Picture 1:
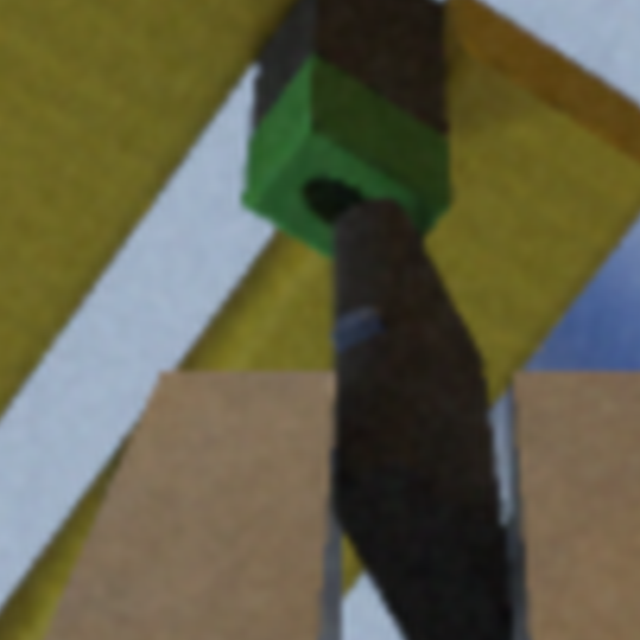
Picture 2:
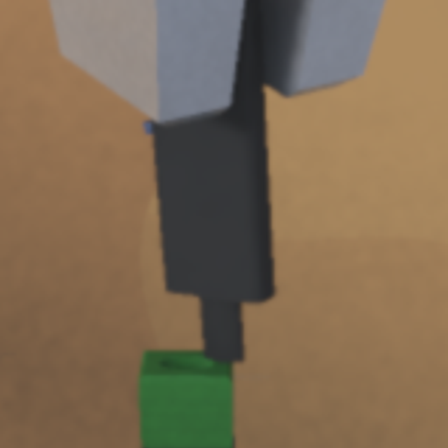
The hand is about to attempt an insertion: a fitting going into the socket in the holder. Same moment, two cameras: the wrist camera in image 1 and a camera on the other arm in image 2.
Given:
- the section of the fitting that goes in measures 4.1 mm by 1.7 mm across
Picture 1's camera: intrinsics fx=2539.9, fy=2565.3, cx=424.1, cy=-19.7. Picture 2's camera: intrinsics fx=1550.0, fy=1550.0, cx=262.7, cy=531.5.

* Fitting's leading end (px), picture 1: (406, 247)
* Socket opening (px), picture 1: (346, 209)
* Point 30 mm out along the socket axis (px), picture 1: (335, 622)
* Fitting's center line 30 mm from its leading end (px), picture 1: (428, 578)
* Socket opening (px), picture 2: (186, 362)
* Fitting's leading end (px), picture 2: (224, 358)
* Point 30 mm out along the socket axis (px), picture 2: (176, 6)
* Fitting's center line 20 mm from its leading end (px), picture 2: (208, 124)
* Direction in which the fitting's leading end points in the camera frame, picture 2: [0.05, 0.89, 0.45]
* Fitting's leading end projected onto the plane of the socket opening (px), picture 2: (224, 362)
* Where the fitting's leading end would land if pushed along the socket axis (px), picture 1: (406, 243)
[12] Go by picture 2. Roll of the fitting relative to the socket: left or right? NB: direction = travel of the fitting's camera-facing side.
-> Left
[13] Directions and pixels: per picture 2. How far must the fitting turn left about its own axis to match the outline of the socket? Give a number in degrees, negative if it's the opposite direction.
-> -29
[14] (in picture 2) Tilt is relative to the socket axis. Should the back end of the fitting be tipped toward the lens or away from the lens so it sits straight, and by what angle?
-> Toward the lens, 7°
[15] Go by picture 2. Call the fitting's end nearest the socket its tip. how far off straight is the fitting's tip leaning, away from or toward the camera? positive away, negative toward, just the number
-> -7°
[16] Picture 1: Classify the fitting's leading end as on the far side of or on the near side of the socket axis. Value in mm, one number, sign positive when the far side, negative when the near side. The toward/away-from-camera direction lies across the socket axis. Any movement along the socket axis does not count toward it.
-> 2
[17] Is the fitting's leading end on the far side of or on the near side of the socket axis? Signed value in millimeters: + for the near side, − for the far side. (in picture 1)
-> -2
